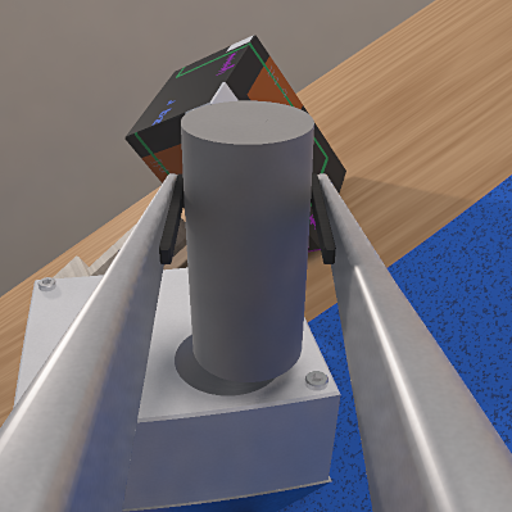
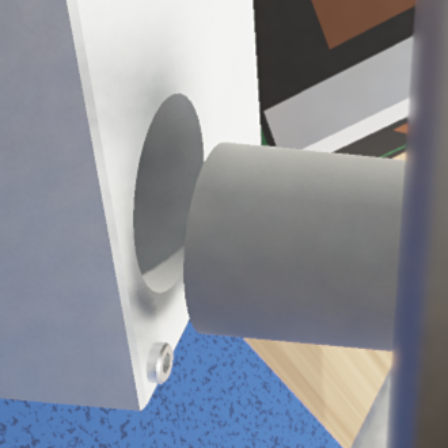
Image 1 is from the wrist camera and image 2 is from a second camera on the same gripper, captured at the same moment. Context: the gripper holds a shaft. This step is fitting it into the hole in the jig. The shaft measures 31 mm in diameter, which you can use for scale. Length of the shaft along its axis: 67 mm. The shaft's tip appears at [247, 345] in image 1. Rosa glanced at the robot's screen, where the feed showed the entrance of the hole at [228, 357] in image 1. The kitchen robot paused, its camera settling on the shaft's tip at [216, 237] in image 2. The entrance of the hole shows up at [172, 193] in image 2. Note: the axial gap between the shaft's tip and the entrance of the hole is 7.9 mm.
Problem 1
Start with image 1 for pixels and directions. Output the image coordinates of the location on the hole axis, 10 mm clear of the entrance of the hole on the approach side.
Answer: [228, 332]

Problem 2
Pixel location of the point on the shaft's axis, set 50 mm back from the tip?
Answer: [247, 186]

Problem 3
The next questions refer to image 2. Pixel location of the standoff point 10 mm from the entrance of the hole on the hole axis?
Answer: [234, 199]

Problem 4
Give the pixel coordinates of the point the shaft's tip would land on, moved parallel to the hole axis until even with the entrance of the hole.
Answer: [166, 232]

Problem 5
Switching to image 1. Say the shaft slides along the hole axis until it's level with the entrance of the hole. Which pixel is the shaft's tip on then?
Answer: [247, 365]

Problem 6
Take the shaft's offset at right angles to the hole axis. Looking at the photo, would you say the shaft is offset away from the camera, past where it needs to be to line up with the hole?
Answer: No

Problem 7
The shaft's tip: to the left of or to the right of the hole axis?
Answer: right

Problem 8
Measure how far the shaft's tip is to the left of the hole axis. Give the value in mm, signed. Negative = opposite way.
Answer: -5.5
